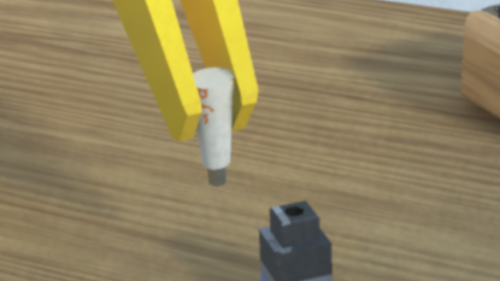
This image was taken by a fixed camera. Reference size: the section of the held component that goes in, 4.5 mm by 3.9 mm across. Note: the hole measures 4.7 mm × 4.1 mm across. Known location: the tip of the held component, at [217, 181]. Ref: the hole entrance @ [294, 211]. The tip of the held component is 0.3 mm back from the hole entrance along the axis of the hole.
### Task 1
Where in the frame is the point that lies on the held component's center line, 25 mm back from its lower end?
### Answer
[211, 83]

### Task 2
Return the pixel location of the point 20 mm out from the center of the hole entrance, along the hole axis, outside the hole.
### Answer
[291, 128]

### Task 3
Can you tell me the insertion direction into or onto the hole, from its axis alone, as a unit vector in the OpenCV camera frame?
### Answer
[0.05, 0.84, 0.54]

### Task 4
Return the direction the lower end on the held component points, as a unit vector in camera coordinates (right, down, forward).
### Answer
[0.05, 0.79, 0.61]

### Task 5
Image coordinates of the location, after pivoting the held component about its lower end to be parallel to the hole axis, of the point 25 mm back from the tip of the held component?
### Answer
[211, 79]

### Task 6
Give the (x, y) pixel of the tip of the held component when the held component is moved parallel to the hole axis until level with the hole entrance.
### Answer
[217, 182]

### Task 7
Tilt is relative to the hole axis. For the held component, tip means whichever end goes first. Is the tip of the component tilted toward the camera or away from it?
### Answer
away

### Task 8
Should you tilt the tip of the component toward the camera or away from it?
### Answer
toward

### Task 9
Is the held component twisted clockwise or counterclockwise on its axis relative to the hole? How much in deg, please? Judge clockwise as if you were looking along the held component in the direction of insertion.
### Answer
Hard to tell from this view: somewhere between 20° clockwise and 8° counterclockwise. I'd look again from closer, or from another side.

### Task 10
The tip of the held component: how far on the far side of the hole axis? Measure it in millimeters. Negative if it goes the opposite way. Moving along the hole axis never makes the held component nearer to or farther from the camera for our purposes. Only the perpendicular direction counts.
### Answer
+14.6

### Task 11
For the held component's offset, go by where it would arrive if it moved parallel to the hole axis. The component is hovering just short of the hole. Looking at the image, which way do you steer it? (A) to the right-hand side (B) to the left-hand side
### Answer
A
